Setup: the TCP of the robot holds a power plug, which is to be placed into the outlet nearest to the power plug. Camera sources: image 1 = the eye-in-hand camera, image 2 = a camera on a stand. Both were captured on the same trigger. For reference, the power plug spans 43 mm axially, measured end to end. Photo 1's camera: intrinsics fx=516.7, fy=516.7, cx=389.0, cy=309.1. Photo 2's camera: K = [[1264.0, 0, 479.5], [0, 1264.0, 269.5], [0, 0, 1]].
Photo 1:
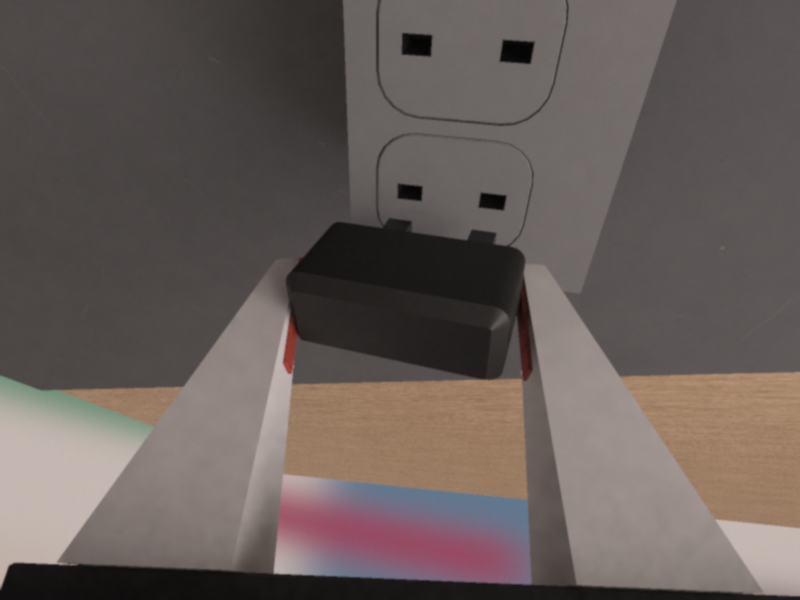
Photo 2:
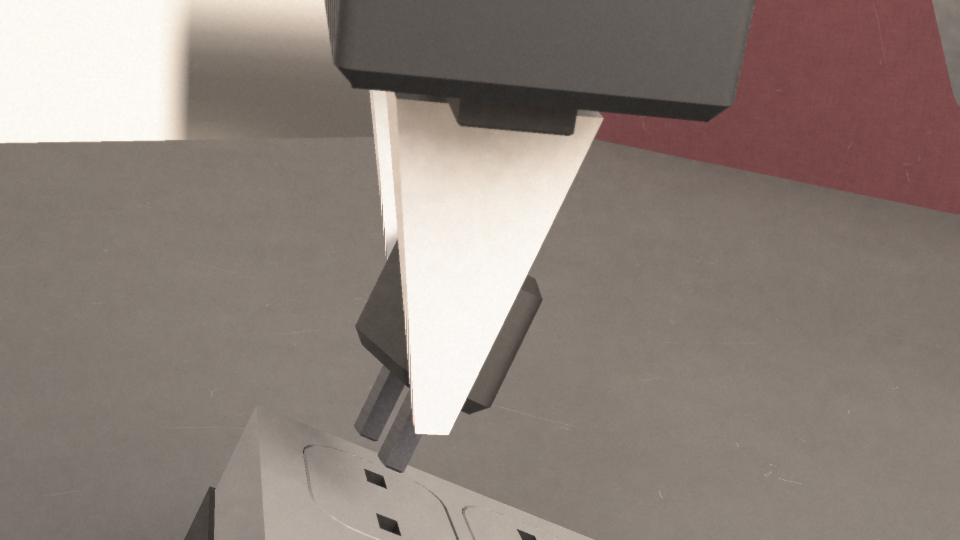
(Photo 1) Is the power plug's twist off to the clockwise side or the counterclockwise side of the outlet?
counterclockwise
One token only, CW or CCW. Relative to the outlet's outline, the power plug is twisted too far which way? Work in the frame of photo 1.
CCW
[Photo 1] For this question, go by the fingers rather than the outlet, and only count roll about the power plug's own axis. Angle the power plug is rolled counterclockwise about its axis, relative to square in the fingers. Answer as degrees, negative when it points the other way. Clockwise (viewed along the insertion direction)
1.5
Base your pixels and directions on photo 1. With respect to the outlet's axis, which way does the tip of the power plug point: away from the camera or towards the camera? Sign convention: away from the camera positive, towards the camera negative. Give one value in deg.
0.7
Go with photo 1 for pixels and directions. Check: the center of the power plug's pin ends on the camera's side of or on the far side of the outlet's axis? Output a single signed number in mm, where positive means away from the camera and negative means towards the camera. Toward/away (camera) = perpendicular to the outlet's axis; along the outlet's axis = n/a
5.4
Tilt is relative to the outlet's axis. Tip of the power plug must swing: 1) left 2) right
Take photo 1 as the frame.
1
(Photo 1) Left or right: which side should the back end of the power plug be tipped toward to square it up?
Right
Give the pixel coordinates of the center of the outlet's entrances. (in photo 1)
(450, 196)
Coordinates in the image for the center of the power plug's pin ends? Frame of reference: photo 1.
(441, 231)
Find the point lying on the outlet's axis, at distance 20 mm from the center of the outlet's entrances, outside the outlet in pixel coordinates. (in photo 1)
(441, 236)
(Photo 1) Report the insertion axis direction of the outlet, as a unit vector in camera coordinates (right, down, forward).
[0.20, -0.63, 0.75]
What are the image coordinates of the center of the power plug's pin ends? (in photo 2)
(376, 449)
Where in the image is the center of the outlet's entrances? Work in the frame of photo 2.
(381, 500)
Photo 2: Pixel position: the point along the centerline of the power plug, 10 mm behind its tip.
(399, 403)
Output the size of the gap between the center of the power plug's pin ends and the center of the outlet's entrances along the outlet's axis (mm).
8.9 mm
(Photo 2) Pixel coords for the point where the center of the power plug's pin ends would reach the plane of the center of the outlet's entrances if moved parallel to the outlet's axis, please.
(356, 489)
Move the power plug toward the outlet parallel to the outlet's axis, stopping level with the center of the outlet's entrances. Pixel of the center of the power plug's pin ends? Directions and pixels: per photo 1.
(445, 214)
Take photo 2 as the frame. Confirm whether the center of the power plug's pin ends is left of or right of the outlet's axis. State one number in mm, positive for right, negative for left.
-5.3
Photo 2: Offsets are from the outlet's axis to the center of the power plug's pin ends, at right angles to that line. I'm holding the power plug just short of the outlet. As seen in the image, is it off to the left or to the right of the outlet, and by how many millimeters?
To the left, 5.3 mm
